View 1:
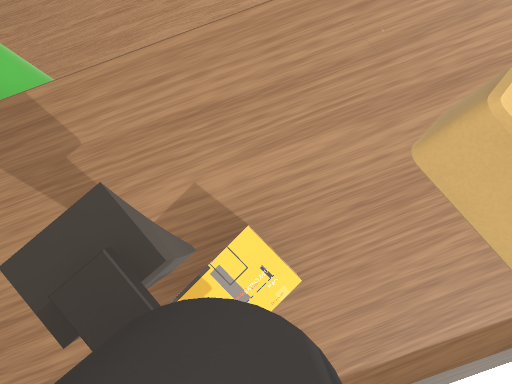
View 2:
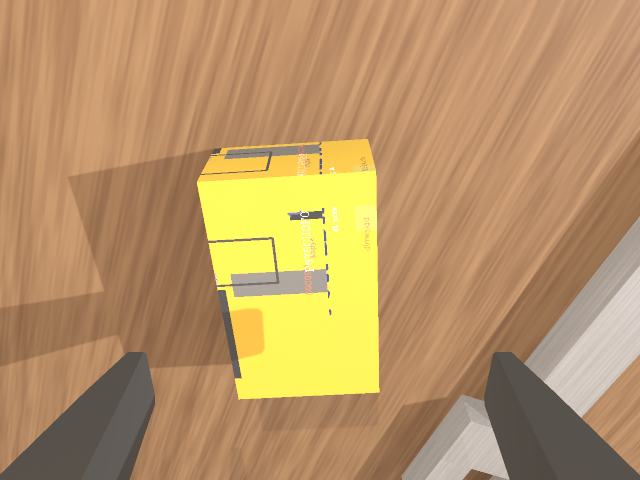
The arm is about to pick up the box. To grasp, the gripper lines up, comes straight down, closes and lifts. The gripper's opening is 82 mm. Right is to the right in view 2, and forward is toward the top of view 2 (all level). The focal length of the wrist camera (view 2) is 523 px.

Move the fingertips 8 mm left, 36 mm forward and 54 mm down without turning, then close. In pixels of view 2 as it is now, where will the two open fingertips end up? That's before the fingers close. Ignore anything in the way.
(156, 157) and (430, 157)

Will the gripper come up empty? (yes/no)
no
